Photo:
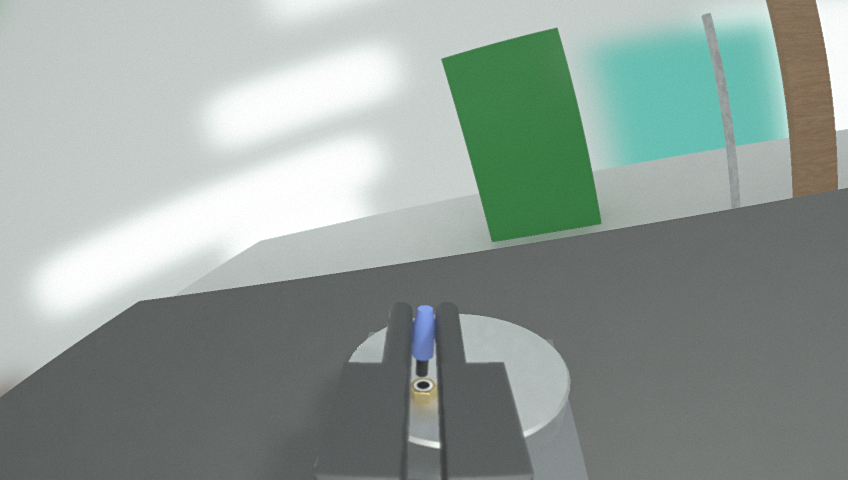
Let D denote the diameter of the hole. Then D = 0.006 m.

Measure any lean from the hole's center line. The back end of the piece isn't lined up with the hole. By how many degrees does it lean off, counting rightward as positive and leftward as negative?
+3°
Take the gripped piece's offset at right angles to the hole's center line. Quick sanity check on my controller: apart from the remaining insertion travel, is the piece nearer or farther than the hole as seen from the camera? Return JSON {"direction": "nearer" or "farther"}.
{"direction": "farther"}
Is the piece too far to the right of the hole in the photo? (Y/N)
N
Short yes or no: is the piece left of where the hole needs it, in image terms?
Yes
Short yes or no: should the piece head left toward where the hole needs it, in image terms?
No
